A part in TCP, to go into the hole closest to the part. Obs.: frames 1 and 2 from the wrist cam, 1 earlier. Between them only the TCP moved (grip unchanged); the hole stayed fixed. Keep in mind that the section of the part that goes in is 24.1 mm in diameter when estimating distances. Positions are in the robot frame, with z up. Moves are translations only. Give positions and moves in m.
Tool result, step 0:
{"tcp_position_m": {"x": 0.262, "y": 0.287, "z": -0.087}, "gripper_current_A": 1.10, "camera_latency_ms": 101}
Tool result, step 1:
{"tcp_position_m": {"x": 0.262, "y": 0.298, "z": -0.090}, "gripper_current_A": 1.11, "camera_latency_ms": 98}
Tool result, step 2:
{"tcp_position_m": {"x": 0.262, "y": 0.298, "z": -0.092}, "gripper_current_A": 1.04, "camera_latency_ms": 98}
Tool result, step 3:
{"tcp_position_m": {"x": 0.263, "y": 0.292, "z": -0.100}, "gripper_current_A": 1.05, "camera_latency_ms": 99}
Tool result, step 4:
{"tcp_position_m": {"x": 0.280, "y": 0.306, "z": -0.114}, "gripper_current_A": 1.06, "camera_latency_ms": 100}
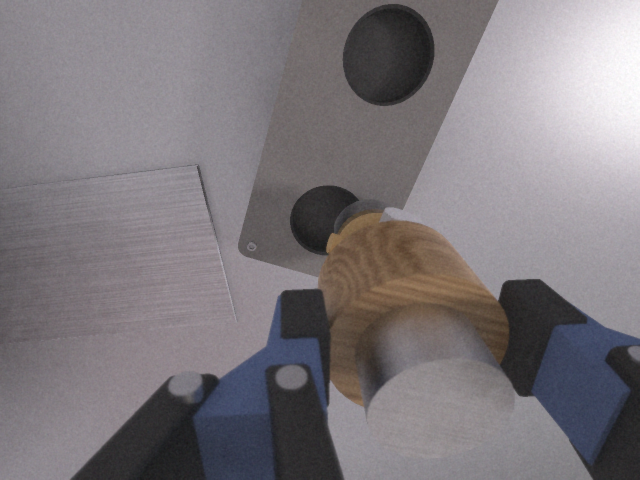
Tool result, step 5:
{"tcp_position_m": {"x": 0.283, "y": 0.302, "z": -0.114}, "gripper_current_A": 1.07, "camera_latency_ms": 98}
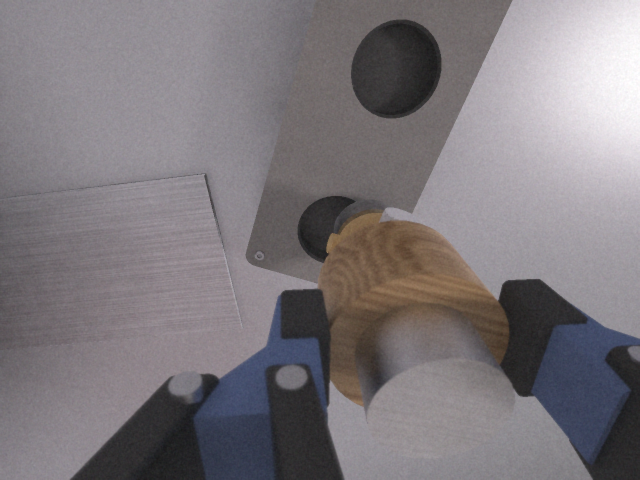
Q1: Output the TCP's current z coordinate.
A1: -0.114 m

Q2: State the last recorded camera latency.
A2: 98 ms

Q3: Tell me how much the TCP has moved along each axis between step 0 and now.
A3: {"x": 0.021, "y": 0.015, "z": -0.027}
